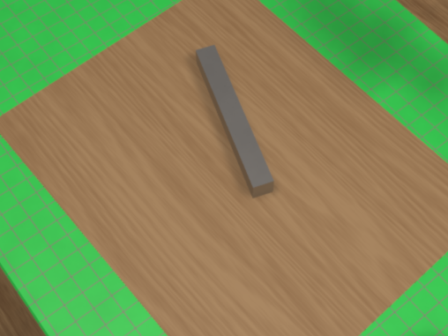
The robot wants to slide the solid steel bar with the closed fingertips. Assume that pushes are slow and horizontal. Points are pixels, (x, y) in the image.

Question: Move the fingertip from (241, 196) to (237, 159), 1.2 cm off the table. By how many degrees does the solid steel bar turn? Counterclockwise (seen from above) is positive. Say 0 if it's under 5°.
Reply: 0

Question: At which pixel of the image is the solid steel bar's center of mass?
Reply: (232, 118)

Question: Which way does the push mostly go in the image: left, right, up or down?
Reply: up
